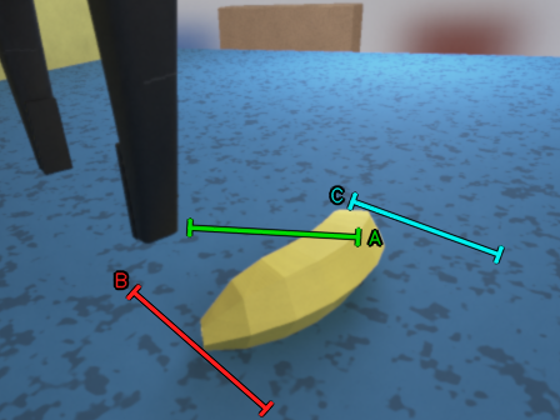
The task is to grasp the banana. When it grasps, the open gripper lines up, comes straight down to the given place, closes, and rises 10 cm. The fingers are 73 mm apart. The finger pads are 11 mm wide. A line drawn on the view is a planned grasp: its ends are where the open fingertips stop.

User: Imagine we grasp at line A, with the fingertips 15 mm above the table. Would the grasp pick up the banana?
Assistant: No
